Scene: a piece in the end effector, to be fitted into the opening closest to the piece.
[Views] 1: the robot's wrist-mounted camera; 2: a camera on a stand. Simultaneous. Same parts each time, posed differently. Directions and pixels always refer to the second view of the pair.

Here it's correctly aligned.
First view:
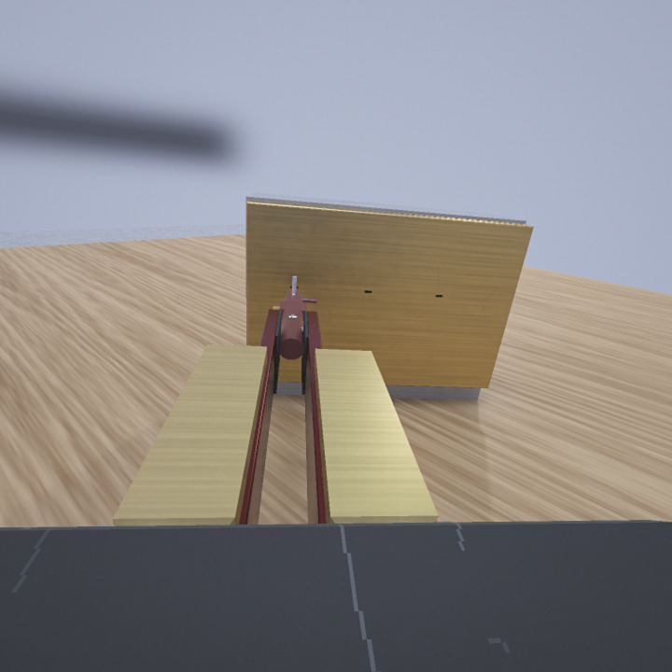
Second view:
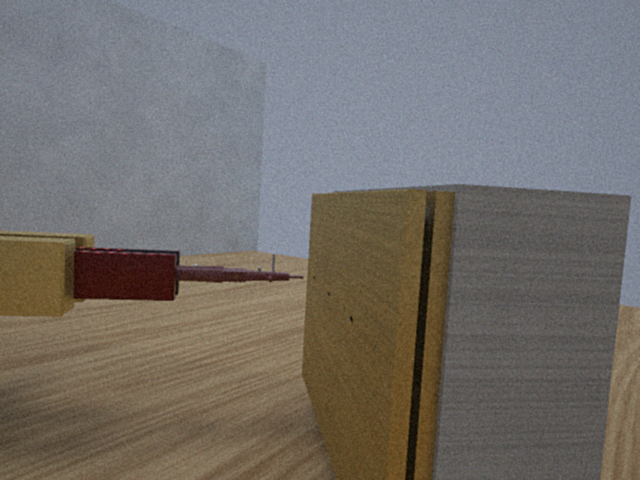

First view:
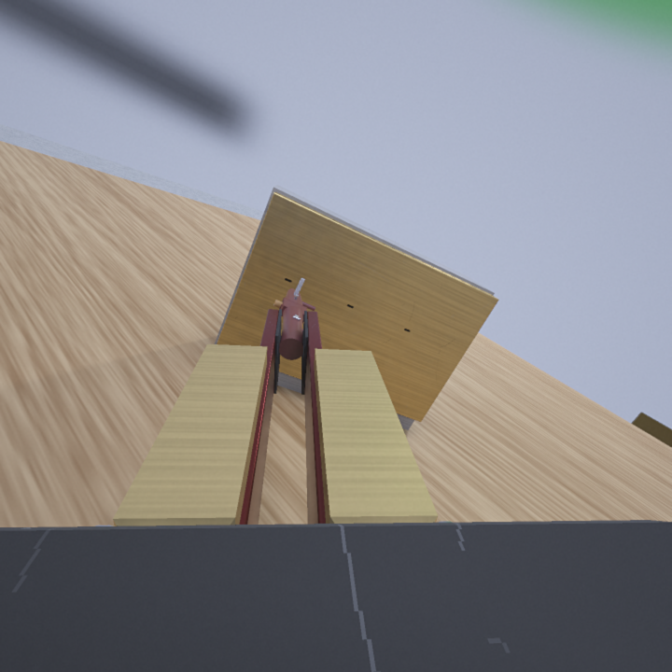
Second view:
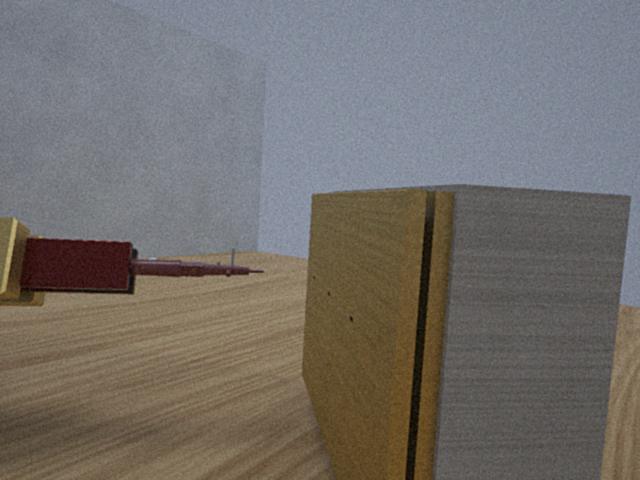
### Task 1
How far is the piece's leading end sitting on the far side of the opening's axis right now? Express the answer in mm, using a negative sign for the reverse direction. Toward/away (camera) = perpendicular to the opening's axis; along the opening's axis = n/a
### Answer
-3.0
